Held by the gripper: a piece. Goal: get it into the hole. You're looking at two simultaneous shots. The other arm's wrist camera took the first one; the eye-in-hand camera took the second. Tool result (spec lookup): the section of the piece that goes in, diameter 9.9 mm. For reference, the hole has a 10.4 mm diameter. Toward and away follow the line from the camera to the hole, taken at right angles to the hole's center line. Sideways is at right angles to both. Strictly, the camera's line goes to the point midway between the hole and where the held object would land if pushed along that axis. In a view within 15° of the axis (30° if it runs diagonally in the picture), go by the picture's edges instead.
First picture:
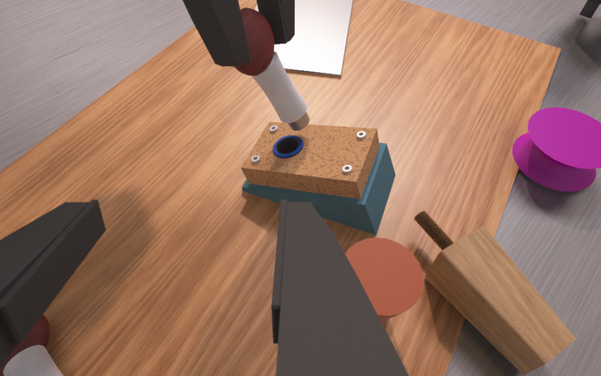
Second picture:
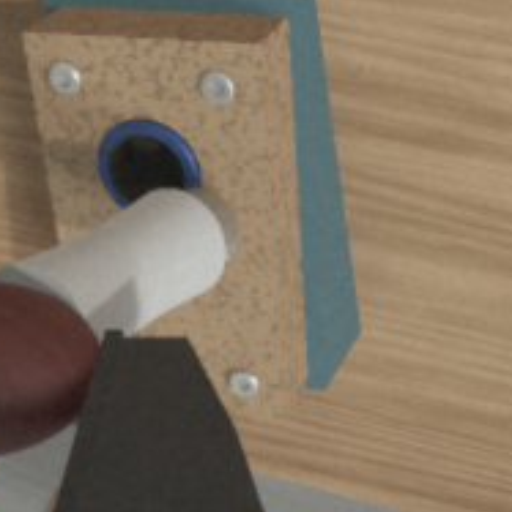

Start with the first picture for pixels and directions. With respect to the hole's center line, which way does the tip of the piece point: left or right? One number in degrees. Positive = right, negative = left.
+11
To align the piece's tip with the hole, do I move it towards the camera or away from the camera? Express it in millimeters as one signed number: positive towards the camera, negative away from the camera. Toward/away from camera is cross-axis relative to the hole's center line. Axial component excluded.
+5.9
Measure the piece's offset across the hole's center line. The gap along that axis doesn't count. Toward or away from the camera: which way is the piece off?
Away from the camera
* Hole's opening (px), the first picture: (287, 145)
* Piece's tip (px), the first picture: (300, 122)
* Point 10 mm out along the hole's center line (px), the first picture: (281, 128)
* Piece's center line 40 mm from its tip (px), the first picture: (256, 52)
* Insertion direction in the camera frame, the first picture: [0.24, 0.65, 0.72]
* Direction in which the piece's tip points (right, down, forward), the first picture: [0.42, 0.57, 0.71]
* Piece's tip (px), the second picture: (205, 225)
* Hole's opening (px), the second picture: (146, 174)
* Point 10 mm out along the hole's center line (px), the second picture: (112, 208)
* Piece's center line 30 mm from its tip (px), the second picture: (62, 310)
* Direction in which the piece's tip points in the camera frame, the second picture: [0.43, -0.34, 0.84]
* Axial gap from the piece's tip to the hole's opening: 5.1 mm
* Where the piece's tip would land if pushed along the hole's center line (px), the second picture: (219, 207)
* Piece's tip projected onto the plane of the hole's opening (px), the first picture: (302, 131)
